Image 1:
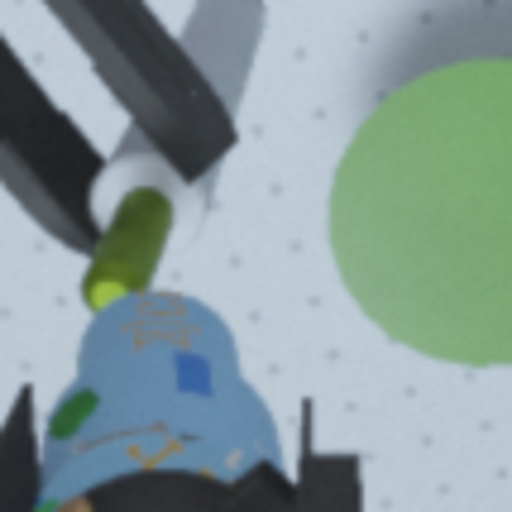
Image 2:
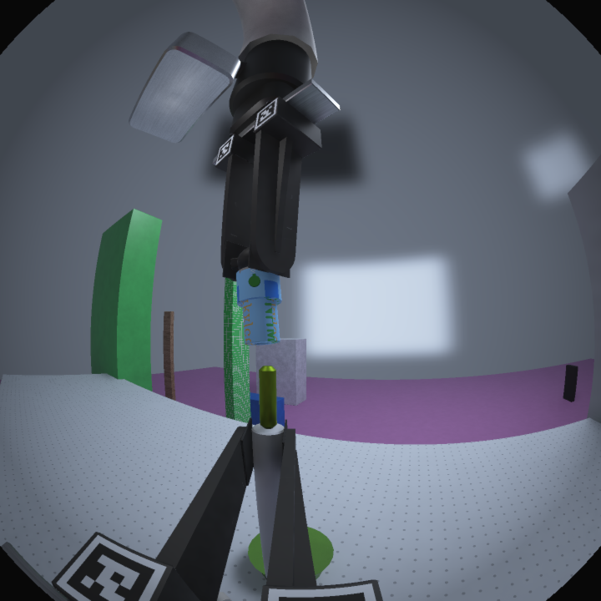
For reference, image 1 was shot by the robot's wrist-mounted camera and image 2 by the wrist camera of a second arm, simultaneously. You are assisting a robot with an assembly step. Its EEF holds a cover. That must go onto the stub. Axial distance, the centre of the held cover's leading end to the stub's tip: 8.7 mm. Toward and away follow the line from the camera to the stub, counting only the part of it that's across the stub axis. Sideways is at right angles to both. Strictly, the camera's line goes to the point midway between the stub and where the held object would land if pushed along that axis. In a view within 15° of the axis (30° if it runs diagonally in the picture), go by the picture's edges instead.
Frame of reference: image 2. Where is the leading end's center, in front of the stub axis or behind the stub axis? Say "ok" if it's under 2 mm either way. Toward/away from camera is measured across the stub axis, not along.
behind
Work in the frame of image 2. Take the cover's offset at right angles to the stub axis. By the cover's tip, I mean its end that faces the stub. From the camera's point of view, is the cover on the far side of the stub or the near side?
The far side
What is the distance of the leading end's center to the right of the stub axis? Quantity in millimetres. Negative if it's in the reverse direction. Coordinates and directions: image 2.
-2.0
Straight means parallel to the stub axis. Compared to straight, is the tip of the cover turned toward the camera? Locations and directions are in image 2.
Yes
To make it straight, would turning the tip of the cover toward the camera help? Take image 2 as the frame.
No
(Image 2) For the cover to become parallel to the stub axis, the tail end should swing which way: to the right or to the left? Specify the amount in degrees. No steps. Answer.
right, 5 deg
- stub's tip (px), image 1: [110, 297]
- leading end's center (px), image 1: [158, 359]
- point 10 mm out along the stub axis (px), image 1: [92, 341]
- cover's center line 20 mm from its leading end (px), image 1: [162, 469]
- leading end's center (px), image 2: [262, 343]
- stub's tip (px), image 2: [267, 365]
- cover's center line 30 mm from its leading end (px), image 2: [257, 275]
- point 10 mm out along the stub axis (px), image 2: [267, 340]
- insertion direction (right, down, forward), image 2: [0.00, 0.99, -0.16]
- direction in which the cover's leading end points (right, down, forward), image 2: [0.11, 0.96, -0.25]
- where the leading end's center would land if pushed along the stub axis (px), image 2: [262, 364]
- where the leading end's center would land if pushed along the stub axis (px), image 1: [170, 320]
